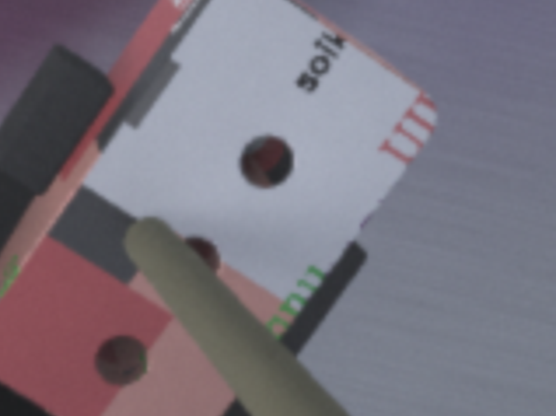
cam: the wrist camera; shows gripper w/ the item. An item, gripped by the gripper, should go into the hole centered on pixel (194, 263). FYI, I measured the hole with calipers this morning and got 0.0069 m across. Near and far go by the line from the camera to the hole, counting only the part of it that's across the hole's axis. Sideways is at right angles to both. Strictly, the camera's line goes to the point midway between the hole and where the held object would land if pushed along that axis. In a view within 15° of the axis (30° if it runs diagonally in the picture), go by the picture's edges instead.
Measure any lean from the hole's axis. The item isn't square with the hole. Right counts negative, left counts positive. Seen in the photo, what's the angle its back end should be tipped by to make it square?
6.3°
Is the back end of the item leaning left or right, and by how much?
Right, 6.3°
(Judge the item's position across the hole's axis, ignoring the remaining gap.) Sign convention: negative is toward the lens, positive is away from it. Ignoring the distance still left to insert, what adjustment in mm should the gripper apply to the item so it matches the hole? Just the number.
6.2
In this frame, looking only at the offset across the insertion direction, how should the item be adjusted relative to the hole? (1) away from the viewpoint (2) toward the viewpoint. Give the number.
1
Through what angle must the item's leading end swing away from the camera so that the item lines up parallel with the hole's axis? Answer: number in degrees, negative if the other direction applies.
-3.3
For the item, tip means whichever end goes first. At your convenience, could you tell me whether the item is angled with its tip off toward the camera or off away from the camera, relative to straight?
Away
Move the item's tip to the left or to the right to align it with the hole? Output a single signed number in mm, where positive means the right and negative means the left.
4.1
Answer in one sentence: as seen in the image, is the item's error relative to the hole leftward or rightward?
Its error is leftward.
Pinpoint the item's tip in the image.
[149, 241]
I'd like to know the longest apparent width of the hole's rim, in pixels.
55 px
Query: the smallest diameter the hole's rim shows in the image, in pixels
51 px
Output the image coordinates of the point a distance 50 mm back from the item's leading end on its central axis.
[259, 369]
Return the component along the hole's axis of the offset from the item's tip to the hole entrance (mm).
3.8 mm
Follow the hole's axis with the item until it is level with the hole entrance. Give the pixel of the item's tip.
[146, 231]
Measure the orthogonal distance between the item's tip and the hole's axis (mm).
7.5 mm
